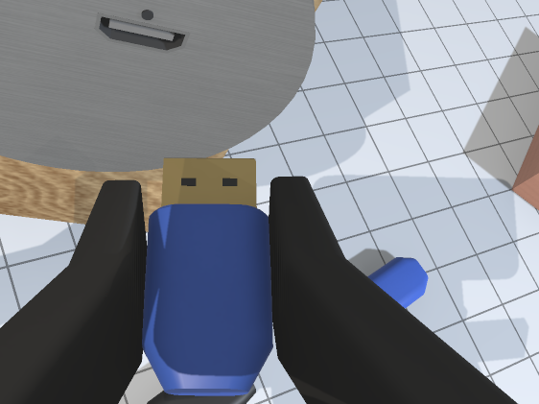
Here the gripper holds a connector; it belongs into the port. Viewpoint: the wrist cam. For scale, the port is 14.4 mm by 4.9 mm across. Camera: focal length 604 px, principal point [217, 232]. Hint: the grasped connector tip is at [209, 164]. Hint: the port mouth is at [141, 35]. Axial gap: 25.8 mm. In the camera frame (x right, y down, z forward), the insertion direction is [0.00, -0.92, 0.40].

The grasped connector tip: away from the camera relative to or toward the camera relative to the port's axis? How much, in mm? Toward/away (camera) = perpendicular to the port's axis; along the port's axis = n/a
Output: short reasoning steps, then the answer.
Leading end at [209, 164], port at [141, 35]
Gap along the axis ≈ 25.8 mm
Pushed straight in, it lands at [210, 34]
Its miss has a component of 5.3 px toward the camera
Scale that way ≈ 4.04 px/mm
Offset = 5.3 / 4.04 = 1.3 mm
Final answer: toward, 1.3 mm
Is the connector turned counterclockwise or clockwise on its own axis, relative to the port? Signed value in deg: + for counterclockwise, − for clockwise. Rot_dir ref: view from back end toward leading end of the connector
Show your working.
Across its leading end, its midline runs from [164, 164] to [254, 165]
Matched to the port, that would run from [165, 157] to [252, 171]
So it's rolled about 17° counterclockwise
Final answer: 17
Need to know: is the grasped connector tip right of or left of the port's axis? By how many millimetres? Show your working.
Leading end at [209, 164], port at [141, 35]
Gap along the axis ≈ 25.8 mm
Pushed straight in, it lands at [210, 34]
Its miss has a component of 69.0 px right
Scale that way ≈ 5.81 px/mm
Offset = 69.0 / 5.81 = 11.9 mm
Final answer: right, 11.9 mm
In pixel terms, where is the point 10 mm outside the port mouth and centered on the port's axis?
[138, 82]
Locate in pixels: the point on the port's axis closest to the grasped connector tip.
[133, 165]
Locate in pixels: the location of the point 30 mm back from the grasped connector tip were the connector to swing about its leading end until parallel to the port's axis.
[208, 357]
